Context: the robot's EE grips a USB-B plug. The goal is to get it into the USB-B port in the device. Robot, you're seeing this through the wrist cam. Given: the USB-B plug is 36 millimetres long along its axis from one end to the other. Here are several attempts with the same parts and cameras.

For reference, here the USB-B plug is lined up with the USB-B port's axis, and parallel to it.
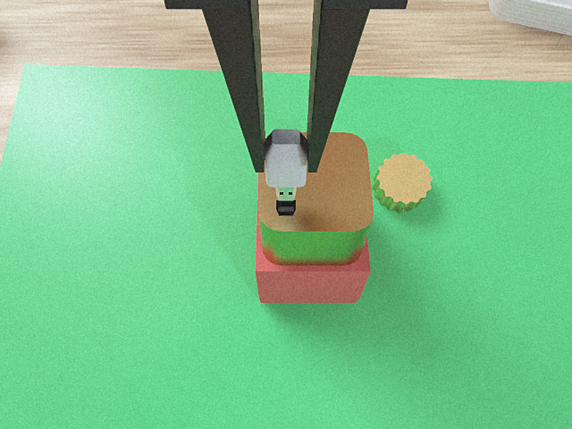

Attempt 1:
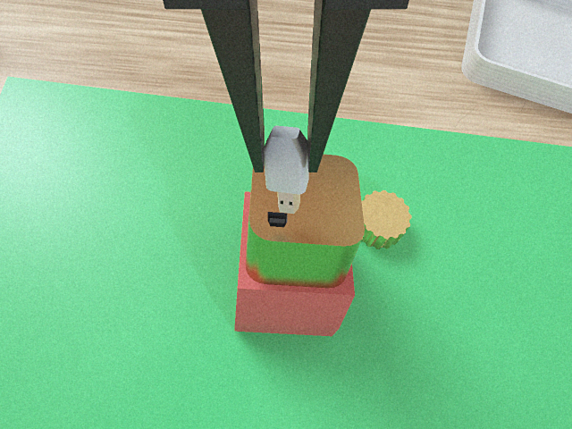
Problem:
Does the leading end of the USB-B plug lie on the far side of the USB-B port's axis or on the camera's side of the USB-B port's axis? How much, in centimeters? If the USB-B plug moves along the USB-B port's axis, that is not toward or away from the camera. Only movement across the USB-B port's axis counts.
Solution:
camera's side, 0.3 cm
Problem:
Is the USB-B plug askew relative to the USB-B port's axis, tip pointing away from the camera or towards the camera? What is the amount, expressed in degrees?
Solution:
towards, 5°

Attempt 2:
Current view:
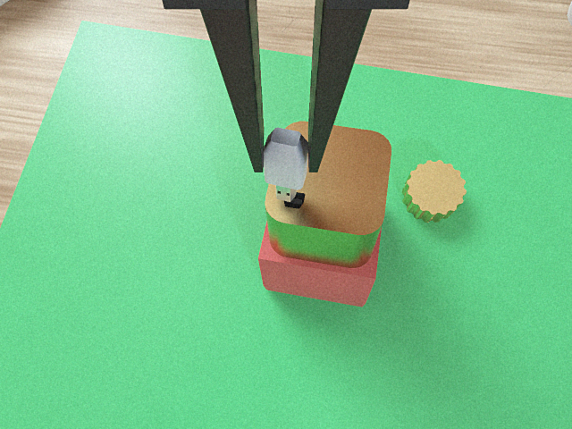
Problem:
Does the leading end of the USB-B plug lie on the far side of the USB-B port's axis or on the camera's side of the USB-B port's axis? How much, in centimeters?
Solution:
far side, 0.1 cm
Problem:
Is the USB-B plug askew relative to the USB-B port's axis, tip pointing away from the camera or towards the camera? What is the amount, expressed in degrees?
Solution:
towards, 2°

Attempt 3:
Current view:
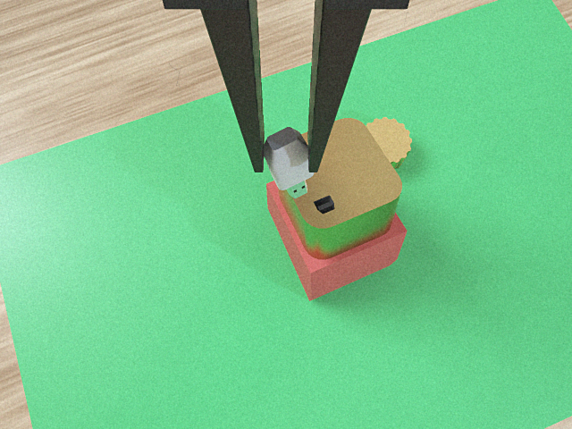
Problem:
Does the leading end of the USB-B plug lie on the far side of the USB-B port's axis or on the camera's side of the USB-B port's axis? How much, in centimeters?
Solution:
camera's side, 0.5 cm
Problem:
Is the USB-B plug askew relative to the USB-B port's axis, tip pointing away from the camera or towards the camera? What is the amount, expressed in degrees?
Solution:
away, 2°

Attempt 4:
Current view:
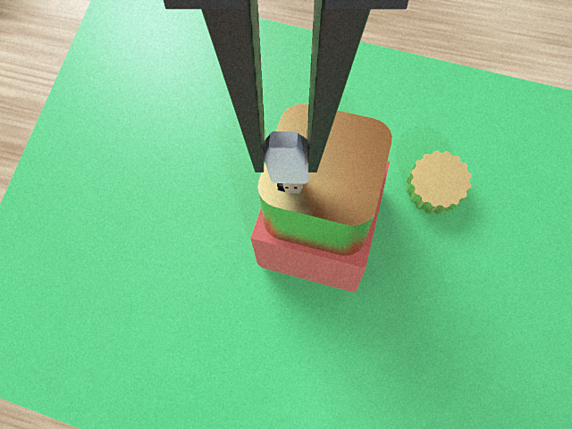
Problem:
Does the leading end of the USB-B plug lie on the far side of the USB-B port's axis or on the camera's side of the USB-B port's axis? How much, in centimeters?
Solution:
camera's side, 0.1 cm
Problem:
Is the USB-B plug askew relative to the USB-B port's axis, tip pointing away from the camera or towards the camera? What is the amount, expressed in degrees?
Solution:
away, 2°

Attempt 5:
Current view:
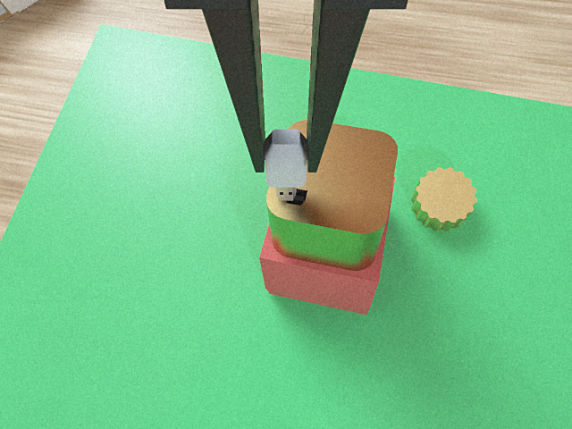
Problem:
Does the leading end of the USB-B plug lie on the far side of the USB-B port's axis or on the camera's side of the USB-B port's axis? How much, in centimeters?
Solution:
far side, 0.1 cm
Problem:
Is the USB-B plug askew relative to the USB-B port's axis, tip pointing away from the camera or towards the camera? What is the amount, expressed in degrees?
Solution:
away, 1°

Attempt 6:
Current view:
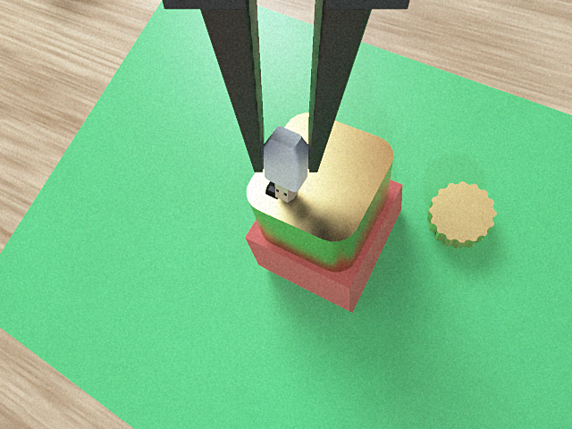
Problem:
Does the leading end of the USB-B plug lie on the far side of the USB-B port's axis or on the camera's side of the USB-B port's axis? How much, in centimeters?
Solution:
camera's side, 0.4 cm
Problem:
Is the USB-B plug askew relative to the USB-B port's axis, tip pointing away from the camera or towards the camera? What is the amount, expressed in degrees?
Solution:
towards, 2°

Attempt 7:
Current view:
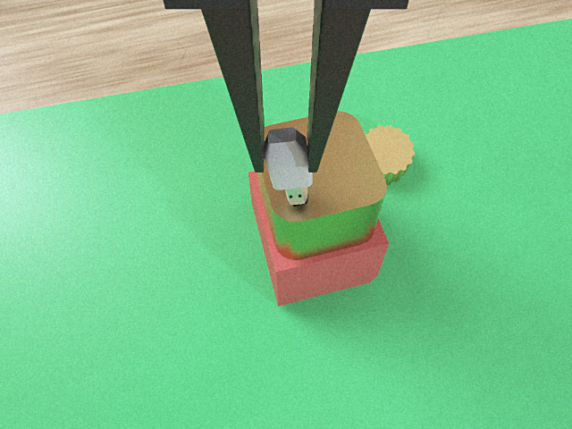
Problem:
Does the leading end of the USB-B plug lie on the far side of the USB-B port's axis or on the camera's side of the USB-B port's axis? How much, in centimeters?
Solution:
camera's side, 0.2 cm
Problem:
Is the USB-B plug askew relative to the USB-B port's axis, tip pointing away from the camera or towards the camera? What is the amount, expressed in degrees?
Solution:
towards, 3°
